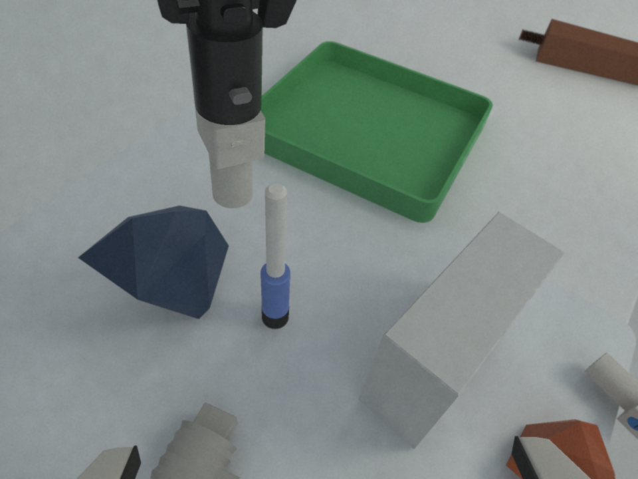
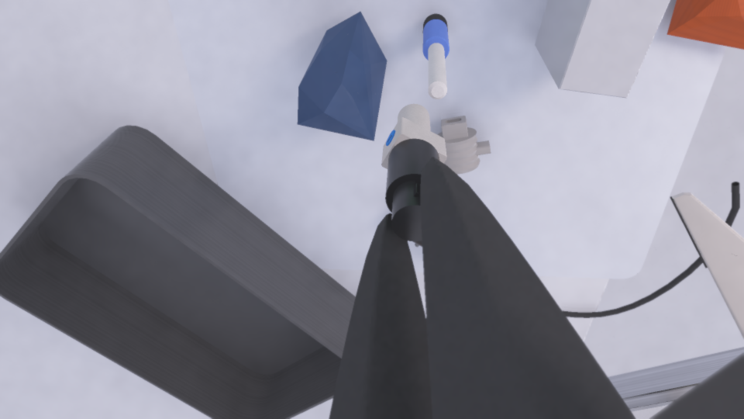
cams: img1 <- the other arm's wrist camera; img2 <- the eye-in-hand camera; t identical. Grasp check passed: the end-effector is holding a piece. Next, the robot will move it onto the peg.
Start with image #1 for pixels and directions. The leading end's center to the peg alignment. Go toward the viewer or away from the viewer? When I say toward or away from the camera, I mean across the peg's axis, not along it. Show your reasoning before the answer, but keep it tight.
Image #1: leading end at [232, 194], peg at [275, 189]
Image #2: leading end at [413, 118], peg at [437, 91]
Let g be the gap along the axis, d the offset away from image #1's camera, and s the offset to the right in image #1
s ≈ -15.6 mm
In image #1 it looks -2.1 mm out along the axis: 0.7 g + 0.72 d + 0.05 s = -2.1
In image #2 it looks 10.8 mm out along the axis: 0.39 g - 0.74 d - 0.55 s = 10.8
Solving: g = 0.8 mm, d = -2.6 mm
Answer: Away

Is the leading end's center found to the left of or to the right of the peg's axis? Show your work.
Leading end at [232, 194], peg at [275, 189]
Gap along the axis ≈ 0.7 mm
Pushed straight on, it lands at [232, 195]
Its miss has a component of 43.3 px to the left
Scale that way ≈ 2.78 px/mm
Offset = 43.3 / 2.78 = 15.6 mm
Answer: Left

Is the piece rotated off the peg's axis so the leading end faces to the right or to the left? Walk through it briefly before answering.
Leading end at [232, 194]
50 mm back along its center line: [226, 69]
If it were straight, that would be at [220, 68]
The difference has a component of 6.3 px to the right
At about 3.68 px/mm, that's 6.3 / 3.68 = 1.7 mm
Its rear end leans asin(1.7 / 50) = 2° that way, so its leading end points to the left
Answer: Left
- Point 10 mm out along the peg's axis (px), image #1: [276, 169]
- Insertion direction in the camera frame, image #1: [-0.07, 0.62, 0.78]
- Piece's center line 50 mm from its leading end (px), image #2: [413, 177]
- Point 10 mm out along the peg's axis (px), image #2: [438, 101]
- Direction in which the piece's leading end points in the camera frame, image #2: [0.07, -0.57, 0.82]
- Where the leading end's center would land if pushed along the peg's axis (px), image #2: [413, 117]

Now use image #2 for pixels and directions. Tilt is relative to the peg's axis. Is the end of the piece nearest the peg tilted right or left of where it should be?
left

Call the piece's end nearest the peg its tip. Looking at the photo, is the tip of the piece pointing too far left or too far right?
It's pointing too far left.
